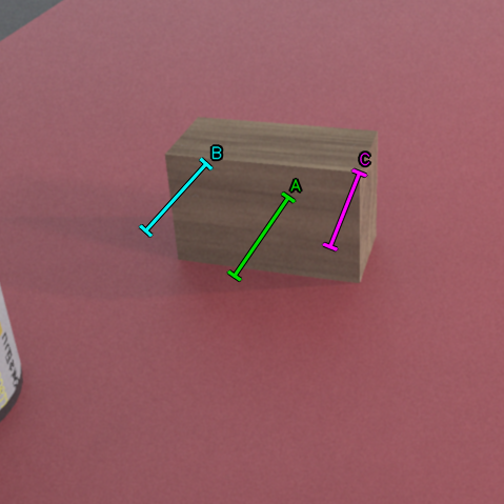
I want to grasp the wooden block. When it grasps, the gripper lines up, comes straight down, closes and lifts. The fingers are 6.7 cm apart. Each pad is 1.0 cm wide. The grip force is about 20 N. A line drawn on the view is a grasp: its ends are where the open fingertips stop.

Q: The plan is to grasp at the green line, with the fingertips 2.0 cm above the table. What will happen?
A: A finger hits the wooden block on the way in.
